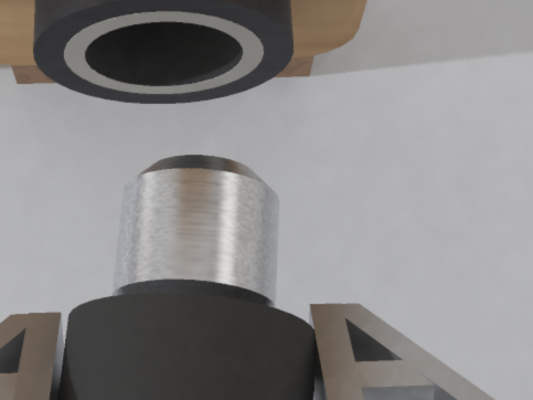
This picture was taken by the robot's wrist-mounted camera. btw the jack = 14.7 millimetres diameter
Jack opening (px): (164,55)
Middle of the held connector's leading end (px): (202,175)
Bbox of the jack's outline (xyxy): [84, 21, 242, 86]
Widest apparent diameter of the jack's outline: 158 px
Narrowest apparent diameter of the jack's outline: 65 px
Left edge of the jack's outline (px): (85,57)
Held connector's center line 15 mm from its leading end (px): (190,340)
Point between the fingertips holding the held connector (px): (186,331)
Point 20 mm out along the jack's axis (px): (167,270)
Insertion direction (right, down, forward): [-0.03, -0.88, 0.47]
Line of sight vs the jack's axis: 66 degrees
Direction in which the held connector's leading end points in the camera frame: [0.06, -0.86, 0.51]
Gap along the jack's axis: 10.3 mm
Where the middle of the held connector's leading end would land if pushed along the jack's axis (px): (199,73)
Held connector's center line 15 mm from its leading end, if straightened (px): (207,343)
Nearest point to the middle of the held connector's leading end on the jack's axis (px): (165,161)
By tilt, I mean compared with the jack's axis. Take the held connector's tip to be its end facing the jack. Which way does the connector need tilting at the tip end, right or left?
Left
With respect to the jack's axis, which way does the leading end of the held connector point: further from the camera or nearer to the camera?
Further
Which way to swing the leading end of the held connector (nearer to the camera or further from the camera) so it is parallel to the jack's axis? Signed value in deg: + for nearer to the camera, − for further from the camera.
3
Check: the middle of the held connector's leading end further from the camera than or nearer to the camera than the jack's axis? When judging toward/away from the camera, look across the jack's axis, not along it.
Further
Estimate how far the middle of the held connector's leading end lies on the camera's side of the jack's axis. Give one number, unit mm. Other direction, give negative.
-4.4
